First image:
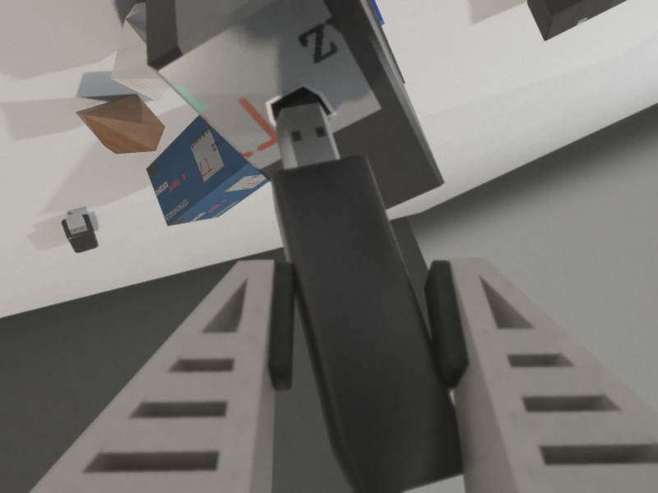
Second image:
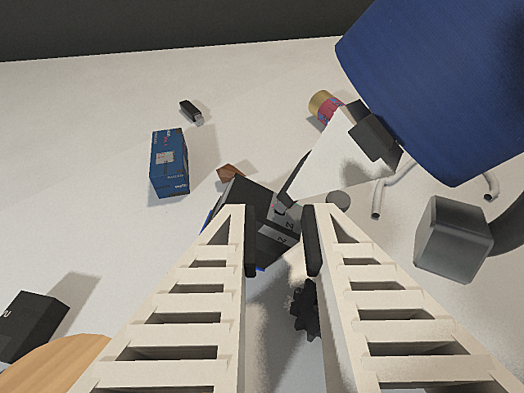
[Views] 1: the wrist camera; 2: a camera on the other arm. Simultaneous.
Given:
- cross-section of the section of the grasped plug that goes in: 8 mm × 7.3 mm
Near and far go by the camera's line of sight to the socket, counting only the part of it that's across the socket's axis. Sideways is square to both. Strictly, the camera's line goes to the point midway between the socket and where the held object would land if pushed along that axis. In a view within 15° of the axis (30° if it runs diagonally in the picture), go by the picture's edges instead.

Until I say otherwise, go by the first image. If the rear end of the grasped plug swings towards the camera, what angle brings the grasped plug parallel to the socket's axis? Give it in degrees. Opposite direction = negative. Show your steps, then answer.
If it were straight, the grasped plug would be seen about 45° from end-on
It's seen about 50° from end-on
Its rear end leans 50 - 45 = 5° further from the camera, so its tip points nearer to the camera
Final answer: 5
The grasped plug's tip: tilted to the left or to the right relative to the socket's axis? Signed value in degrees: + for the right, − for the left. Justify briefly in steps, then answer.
Tip at (300, 121)
50 mm back along its center line: (398, 459)
If it were straight, that would be at (383, 460)
The difference has a component of 15.9 px to the right
At about 9.22 px/mm, that's 15.9 / 9.22 = 1.7 mm
Its rear end leans asin(1.7 / 50) = 2° that way, so its tip points to the left
Final answer: -2
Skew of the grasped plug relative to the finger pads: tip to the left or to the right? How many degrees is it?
Left, 13°
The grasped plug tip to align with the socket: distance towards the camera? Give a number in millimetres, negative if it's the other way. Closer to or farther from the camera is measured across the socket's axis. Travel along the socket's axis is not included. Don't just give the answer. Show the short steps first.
The first image: tip at (300, 121), socket at (298, 110)
The second image: tip at (280, 208), socket at (280, 210)
Let g be the gap along the axis, d the offset away from the first image's camera, and s the offset to the right in the first image
s ≈ -0.1 mm
In the first image it looks 1.6 mm out along the axis: 0.69 g + 0.72 d = 1.6
In the second image it looks -0.8 mm across the axis (right is positive): -1.0 d + 0.09 s = -0.8
Solving: g = 1.5 mm, d = 0.8 mm
Final answer: 0.8
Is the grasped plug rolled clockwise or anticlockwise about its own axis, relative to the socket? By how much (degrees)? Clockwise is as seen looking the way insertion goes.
Clockwise, 26°
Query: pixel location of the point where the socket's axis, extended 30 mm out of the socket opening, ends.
(339, 277)
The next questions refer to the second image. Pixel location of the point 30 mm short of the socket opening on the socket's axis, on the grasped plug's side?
(304, 185)
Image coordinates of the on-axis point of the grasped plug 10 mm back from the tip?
(286, 199)
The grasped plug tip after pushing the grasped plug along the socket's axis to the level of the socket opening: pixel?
(279, 209)
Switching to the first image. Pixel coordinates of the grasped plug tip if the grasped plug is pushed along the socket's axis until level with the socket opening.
(298, 114)
